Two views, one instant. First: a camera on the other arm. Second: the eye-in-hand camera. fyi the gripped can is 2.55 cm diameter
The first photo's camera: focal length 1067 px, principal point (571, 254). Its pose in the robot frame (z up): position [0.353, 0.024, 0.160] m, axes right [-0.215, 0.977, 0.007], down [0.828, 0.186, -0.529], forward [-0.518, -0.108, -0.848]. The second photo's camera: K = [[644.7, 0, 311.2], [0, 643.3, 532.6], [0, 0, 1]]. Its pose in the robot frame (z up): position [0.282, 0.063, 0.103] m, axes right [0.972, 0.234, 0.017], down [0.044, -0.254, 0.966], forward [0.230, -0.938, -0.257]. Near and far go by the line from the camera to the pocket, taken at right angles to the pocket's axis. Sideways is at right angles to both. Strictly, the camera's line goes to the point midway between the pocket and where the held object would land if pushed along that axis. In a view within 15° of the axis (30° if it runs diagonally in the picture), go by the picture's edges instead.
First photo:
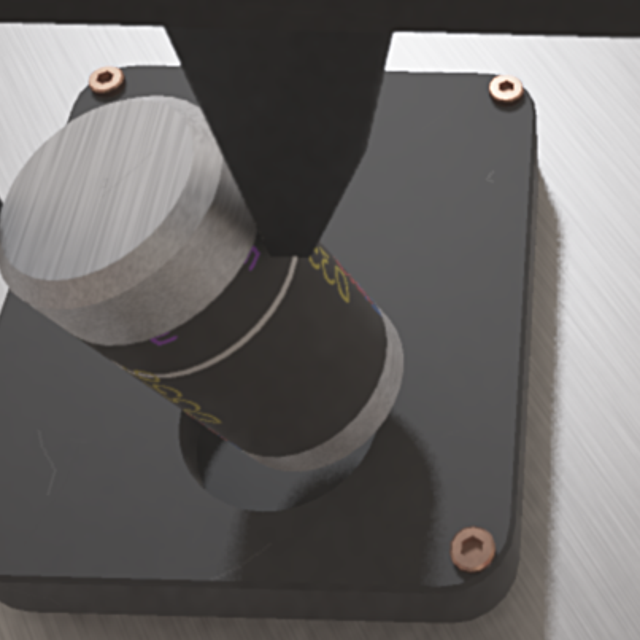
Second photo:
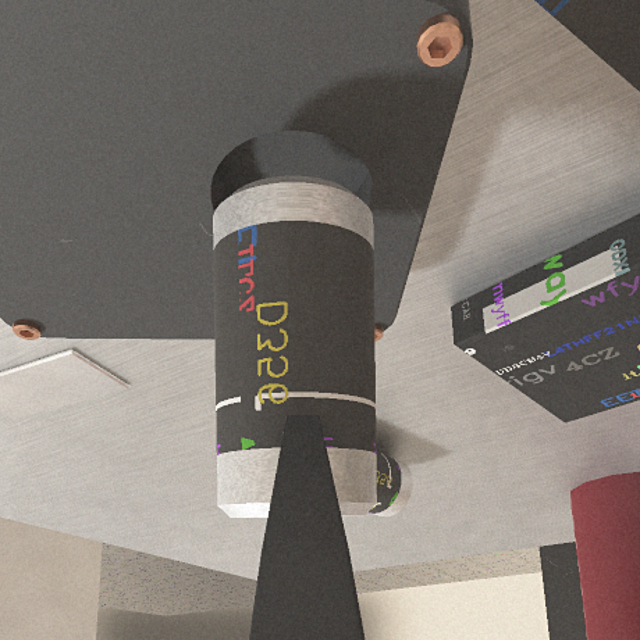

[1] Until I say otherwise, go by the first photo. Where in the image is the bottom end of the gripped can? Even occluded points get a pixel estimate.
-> (322, 387)
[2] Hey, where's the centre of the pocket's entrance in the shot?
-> (279, 414)
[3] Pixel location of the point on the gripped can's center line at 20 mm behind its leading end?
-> (246, 319)
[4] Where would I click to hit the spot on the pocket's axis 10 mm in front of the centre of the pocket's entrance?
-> (263, 384)
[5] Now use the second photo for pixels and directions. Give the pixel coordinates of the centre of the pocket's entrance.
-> (292, 200)
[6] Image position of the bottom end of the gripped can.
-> (293, 211)
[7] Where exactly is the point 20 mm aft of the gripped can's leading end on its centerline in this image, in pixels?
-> (294, 337)
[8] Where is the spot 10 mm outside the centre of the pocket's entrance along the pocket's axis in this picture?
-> (293, 248)
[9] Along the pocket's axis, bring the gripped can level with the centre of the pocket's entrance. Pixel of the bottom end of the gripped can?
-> (292, 163)
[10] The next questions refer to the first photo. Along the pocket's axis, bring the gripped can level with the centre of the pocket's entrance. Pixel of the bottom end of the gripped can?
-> (335, 414)
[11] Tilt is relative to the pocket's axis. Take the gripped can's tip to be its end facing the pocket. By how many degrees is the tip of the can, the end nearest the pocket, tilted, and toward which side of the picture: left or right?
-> 14° to the right
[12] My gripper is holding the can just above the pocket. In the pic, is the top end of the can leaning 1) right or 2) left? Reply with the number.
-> 2
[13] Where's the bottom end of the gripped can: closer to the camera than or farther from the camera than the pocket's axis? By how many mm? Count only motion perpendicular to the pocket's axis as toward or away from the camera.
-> 4.1 mm closer
